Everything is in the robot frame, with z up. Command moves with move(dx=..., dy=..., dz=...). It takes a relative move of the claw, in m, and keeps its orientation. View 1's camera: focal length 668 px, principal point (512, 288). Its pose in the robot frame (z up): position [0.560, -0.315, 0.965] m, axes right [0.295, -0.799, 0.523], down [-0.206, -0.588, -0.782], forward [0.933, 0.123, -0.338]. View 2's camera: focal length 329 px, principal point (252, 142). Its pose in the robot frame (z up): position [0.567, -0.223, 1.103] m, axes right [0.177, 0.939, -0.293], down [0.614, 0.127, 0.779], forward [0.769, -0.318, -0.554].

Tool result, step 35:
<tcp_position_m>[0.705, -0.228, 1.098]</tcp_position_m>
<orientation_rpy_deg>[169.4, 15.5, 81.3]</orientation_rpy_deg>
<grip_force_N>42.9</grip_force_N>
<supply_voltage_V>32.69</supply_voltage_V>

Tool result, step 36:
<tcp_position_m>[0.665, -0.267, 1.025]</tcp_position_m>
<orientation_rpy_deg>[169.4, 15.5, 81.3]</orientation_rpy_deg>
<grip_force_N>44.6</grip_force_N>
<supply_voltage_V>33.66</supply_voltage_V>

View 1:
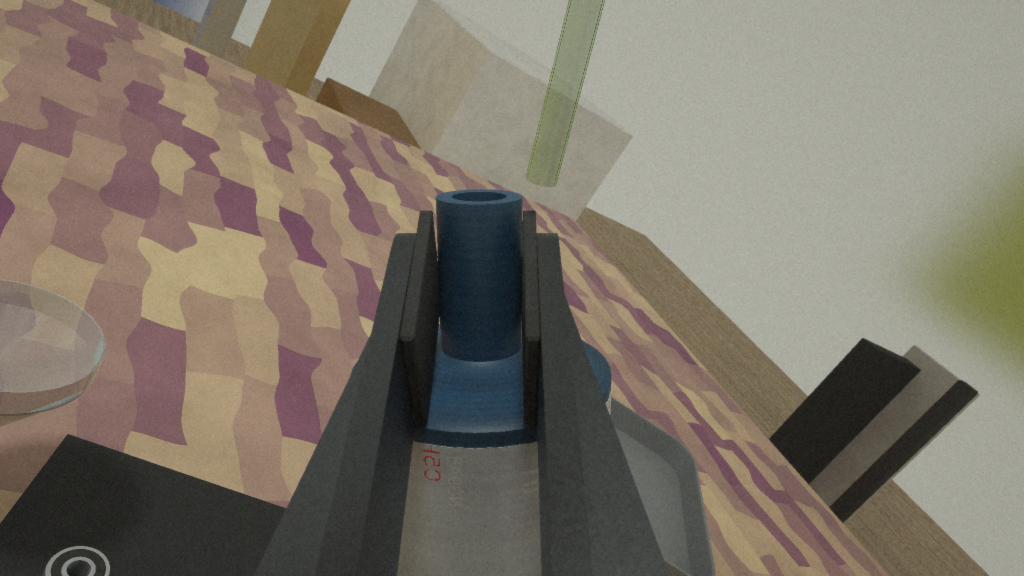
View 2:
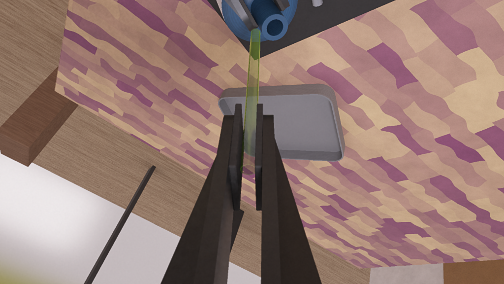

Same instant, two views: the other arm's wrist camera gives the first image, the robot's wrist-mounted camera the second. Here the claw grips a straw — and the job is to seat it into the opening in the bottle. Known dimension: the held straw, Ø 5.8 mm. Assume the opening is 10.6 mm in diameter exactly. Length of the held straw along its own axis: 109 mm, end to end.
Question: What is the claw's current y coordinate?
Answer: -0.267
